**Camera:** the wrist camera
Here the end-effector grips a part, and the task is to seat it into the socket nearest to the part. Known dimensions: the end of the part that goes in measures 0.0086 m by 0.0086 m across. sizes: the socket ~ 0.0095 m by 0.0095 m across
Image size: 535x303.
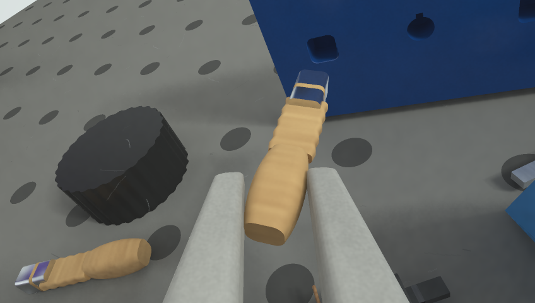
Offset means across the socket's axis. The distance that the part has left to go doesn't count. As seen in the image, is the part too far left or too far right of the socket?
Too far left

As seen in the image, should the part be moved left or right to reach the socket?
Right

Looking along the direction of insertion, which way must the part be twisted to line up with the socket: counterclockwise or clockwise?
counterclockwise

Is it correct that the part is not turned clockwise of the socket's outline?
No

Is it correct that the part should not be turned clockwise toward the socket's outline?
Yes

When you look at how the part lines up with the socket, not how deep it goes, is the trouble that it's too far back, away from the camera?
No

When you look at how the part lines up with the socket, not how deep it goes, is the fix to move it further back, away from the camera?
Yes

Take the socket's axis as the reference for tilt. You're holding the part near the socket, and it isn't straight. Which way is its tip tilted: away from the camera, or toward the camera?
toward

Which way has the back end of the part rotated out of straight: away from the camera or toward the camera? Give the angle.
Away from the camera, 2°

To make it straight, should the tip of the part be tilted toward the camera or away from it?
The tip should be tilted 2° away from the camera.

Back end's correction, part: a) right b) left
a

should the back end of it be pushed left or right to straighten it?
right

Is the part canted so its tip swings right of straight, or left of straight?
Right
